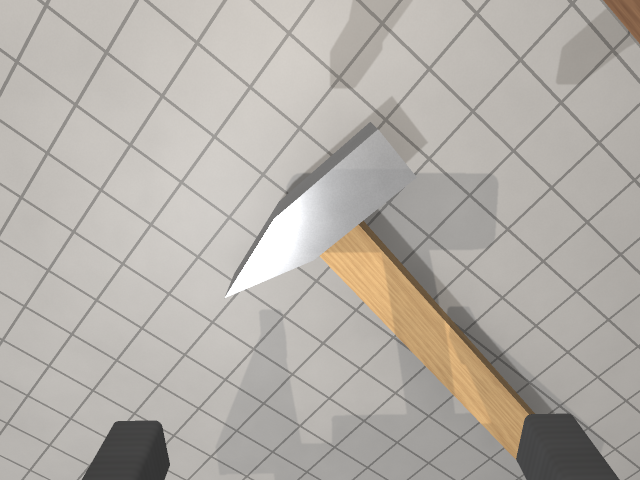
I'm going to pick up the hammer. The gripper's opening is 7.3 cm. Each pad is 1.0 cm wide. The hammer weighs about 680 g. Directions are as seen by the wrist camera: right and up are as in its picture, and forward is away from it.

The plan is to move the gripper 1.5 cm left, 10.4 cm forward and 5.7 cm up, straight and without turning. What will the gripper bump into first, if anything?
Nothing

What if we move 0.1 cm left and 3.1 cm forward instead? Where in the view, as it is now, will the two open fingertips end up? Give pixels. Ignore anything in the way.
(203, 390) and (463, 385)

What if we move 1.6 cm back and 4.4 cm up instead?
(132, 232) and (564, 224)

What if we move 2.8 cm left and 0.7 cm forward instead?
(54, 428) and (380, 422)

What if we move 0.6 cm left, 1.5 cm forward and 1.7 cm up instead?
(162, 345) and (464, 340)
